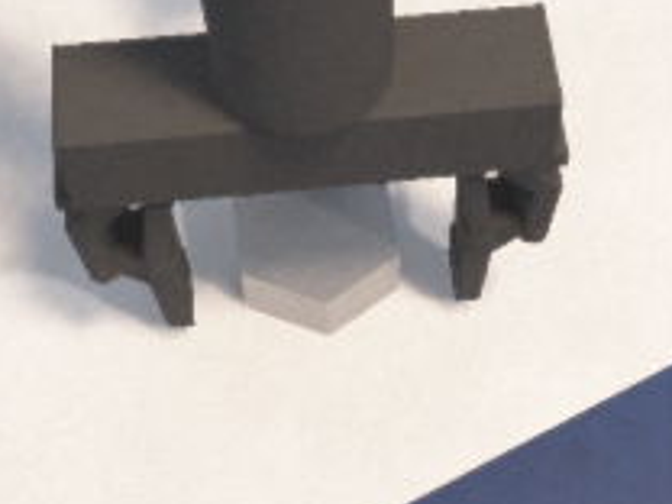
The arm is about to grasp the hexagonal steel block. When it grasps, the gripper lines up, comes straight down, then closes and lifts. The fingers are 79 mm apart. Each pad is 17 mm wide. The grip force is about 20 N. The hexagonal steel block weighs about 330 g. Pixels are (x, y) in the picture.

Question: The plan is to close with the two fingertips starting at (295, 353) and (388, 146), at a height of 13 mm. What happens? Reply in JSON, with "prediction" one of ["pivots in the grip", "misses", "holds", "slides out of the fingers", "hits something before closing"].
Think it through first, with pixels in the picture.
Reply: Way in: clear.
The fingers overlap it by 8 mm from their tips.
Width at the pads: 47 mm
Once gripped, the pads press on it head-on.
Weight: about 330 g
Center of mass: (316, 242), 9 mm horizontally from the middle of where it's gripped
The pads can hold that.
Answer: {"prediction": "holds"}
